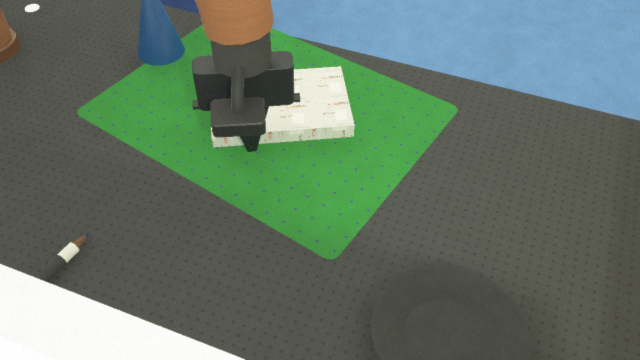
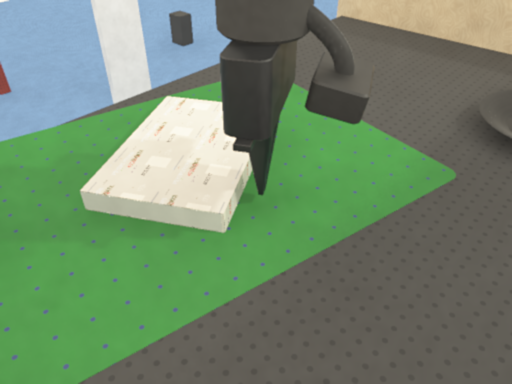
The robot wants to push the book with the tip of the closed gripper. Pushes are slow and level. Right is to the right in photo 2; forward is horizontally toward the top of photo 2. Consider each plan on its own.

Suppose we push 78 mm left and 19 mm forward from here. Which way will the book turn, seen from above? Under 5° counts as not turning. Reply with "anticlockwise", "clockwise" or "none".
clockwise

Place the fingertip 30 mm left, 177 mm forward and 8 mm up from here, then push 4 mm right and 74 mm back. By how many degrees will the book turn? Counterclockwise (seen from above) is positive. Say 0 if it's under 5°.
-14

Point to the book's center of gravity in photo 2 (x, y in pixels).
(190, 152)

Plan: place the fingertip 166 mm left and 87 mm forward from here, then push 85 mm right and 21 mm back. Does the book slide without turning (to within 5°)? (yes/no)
yes

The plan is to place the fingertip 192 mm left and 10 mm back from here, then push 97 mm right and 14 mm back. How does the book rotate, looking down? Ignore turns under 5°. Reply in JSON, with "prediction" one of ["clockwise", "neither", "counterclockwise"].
{"prediction": "counterclockwise"}

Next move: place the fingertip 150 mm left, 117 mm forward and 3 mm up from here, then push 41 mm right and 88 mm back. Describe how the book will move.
It slides, and turns counterclockwise by about 20° (seen from above).

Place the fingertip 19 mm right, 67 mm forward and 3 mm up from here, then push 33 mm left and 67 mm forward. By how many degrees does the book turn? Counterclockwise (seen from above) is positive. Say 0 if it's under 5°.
13

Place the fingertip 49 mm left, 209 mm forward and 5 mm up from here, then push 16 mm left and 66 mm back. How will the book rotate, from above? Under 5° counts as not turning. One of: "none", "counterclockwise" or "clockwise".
none

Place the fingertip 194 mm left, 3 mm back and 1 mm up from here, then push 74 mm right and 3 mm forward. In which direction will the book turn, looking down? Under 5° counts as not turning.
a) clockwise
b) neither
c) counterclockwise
c

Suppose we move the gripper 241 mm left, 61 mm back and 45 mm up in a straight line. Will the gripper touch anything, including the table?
Yes.

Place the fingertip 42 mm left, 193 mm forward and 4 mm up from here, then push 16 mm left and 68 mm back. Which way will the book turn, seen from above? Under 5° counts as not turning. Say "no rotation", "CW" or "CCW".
no rotation

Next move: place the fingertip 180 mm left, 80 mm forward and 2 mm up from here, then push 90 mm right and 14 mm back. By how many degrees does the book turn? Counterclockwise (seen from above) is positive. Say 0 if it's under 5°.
0

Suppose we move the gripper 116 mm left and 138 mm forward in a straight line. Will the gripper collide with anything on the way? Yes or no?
Yes

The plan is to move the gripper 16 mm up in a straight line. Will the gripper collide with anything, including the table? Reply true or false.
false
